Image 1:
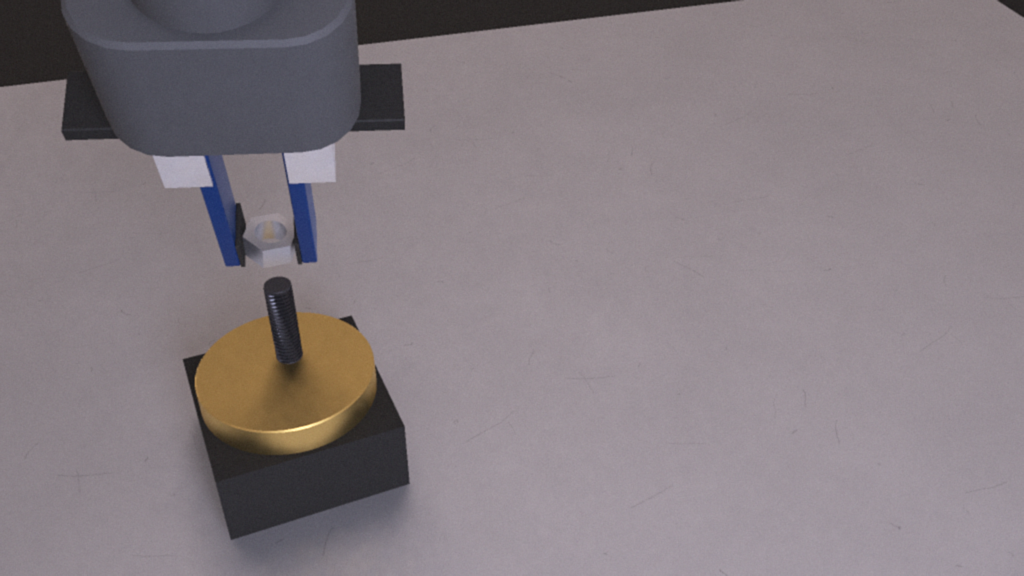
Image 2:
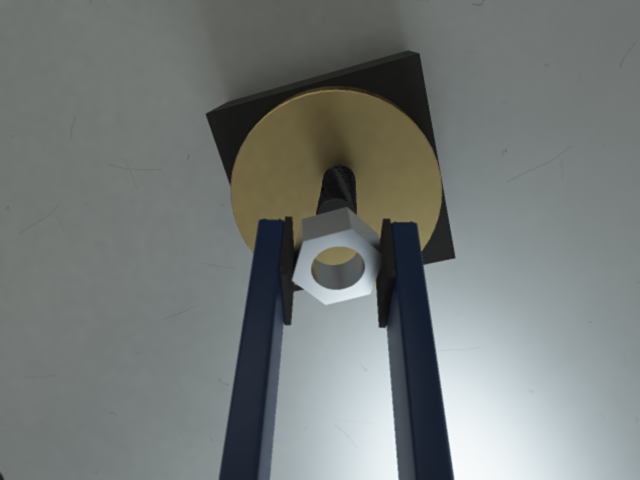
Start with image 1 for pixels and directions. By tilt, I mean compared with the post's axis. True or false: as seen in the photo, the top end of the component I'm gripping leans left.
False
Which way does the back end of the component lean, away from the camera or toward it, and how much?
Toward the camera, 11.2 degrees.
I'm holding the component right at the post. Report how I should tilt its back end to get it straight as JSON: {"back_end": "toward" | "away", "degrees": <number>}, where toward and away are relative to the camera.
{"back_end": "away", "degrees": 11.2}
